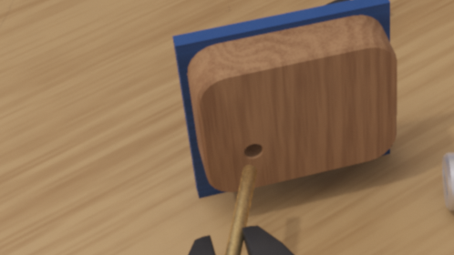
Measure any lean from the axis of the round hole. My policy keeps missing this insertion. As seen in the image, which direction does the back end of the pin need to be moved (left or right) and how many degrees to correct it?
Right, 20 degrees
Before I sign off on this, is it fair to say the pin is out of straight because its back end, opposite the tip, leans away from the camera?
No
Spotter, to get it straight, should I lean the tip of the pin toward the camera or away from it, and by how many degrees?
Toward the camera, 6°
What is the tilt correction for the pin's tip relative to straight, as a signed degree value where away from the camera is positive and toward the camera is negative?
-6°
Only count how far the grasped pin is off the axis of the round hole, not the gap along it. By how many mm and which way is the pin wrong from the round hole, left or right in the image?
2.8 mm left
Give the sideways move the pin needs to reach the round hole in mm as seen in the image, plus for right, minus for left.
+2.8 mm
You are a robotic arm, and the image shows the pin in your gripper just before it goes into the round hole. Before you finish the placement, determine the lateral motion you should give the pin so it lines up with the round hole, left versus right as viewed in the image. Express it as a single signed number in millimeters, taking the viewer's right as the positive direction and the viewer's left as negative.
+2.8 mm
